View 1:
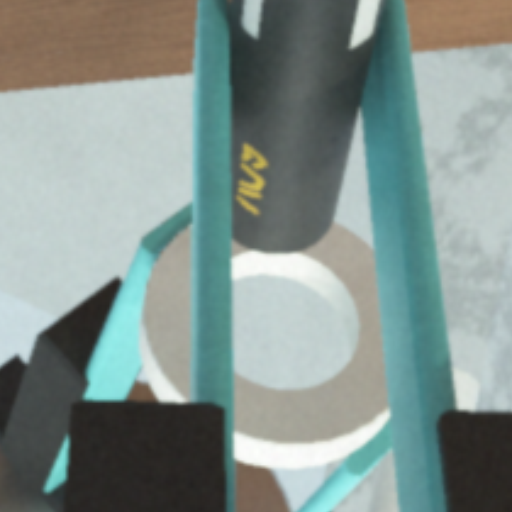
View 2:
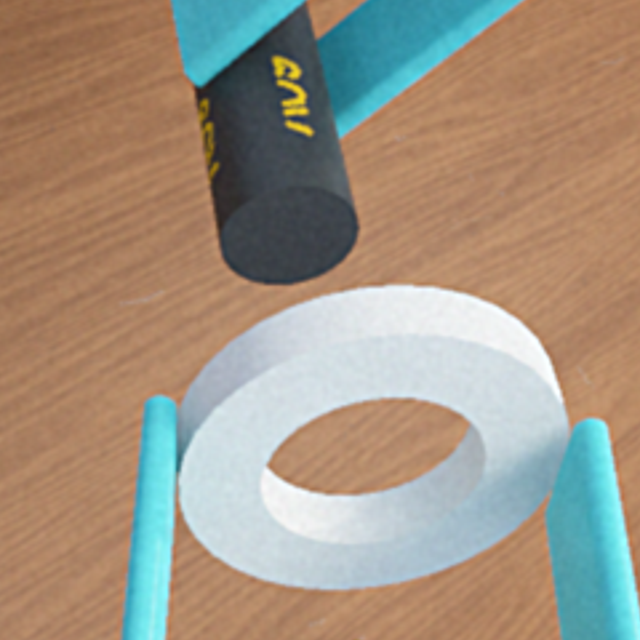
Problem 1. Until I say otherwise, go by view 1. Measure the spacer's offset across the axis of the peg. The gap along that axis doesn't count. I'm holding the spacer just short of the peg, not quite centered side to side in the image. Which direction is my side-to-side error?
Rightward.

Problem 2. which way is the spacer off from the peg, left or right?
right

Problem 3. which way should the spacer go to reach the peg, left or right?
left

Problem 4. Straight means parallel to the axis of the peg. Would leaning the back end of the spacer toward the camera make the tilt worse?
Yes

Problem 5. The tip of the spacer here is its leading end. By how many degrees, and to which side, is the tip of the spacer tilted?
4° to the right

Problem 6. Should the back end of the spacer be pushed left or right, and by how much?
Right, 4°

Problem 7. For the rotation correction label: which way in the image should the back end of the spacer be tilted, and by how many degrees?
Right, 4°

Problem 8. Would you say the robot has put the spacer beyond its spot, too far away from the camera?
No
